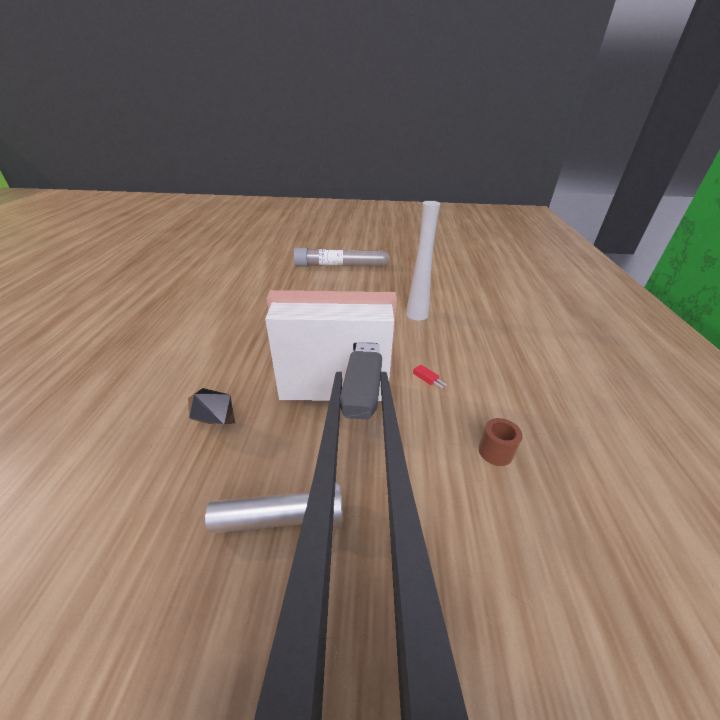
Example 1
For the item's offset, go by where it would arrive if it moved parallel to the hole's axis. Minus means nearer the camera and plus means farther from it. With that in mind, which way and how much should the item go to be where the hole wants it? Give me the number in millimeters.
+3 mm
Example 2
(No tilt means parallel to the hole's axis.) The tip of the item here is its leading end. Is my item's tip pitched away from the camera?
Yes.
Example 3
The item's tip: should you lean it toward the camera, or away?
toward
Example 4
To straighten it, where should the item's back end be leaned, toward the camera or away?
It should be leaned away from the camera.
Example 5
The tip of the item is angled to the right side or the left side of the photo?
It is angled to the right side.
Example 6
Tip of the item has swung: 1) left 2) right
2
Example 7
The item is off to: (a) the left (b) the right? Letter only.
b
